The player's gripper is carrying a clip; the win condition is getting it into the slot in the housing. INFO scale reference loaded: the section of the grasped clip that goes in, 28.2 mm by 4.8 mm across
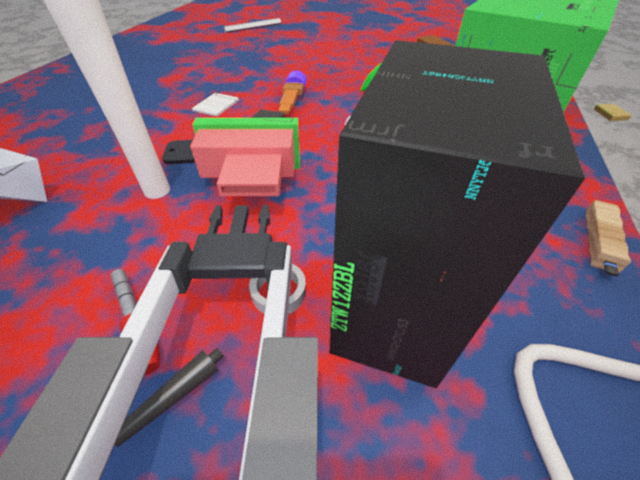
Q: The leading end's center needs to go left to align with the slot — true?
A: No
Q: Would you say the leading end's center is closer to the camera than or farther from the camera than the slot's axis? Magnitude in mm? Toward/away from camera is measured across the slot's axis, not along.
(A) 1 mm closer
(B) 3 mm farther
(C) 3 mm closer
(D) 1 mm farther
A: C
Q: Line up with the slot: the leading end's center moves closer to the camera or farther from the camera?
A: Farther
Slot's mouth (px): (248, 190)
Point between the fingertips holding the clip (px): (232, 254)
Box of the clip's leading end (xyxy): [215, 204, 269, 212]
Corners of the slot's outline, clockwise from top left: (220, 186), (275, 186), (276, 193), (222, 194)
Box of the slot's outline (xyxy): [220, 186, 276, 194]
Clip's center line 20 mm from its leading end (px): (236, 237)
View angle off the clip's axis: 41°
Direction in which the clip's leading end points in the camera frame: [-0.02, -0.70, 0.71]
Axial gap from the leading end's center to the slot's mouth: 18 mm
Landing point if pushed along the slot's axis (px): (247, 186)
